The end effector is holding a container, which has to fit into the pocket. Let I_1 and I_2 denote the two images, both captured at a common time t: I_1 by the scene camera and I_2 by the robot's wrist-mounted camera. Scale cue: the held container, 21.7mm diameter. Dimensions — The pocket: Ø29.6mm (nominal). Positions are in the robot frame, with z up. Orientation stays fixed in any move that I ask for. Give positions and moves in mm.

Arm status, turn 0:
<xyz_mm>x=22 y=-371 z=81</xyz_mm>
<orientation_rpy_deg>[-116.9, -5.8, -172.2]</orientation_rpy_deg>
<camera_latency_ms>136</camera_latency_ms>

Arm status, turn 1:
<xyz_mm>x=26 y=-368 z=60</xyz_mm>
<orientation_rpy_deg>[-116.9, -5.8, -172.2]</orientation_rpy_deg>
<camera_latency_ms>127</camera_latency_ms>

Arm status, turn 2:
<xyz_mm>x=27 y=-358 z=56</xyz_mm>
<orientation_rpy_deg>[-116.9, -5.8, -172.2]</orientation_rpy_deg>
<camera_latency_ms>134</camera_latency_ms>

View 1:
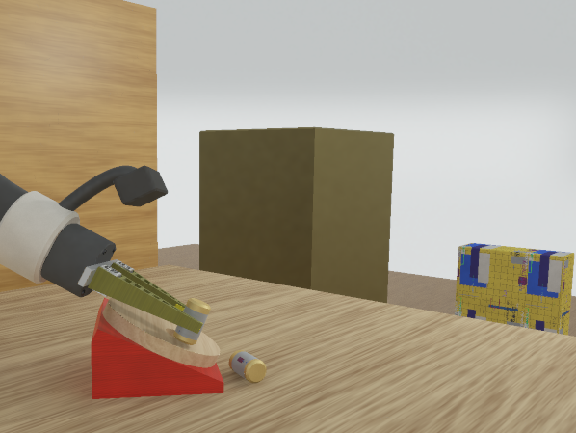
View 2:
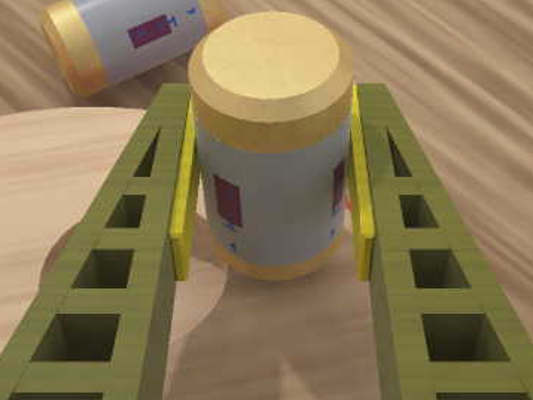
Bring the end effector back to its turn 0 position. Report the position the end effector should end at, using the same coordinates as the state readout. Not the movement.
x=22 y=-371 z=81
